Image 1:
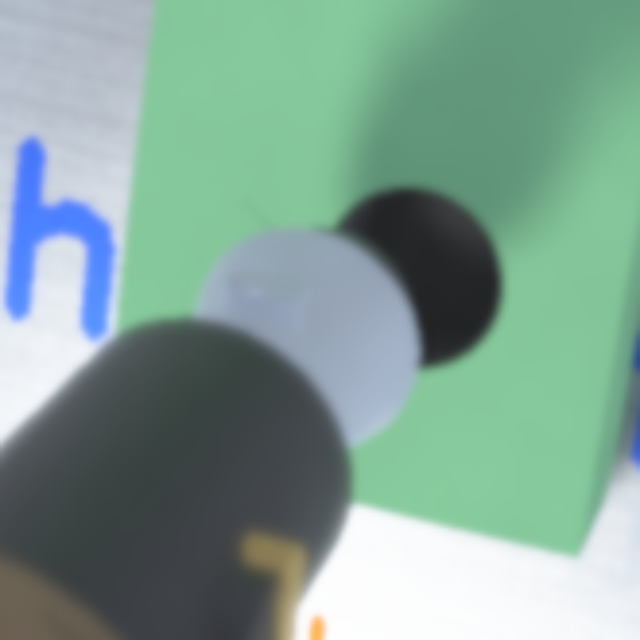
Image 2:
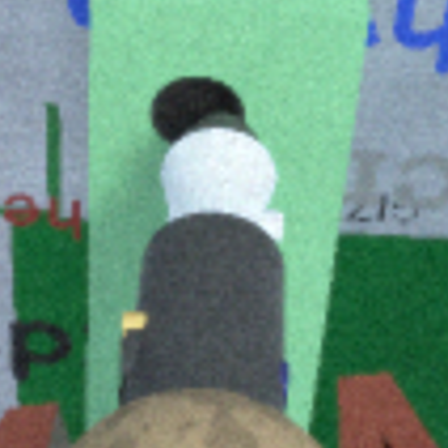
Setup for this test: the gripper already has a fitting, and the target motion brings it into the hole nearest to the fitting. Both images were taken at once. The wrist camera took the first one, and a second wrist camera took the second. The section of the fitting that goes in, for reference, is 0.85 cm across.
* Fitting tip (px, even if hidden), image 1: [346, 289]
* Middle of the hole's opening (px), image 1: [412, 278]
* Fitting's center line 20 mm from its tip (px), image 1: [215, 451]
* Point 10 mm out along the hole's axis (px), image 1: [358, 331]
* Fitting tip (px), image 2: [221, 136]
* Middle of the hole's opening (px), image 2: [197, 114]
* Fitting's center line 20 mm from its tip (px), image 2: [213, 260]
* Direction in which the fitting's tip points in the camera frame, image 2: [0.01, -0.55, 0.83]
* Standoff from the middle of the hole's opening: 3.6 mm
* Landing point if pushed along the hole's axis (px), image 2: [221, 114]
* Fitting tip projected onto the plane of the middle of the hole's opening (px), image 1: [366, 272]

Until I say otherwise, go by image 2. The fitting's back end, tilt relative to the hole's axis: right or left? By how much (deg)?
1° left

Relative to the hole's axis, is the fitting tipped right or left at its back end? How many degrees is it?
1° left

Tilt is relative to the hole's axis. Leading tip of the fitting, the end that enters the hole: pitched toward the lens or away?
Away

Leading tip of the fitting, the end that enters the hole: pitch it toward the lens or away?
Toward the lens

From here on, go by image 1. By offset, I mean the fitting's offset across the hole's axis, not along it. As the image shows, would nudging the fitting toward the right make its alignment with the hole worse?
No

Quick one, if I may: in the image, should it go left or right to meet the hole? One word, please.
right
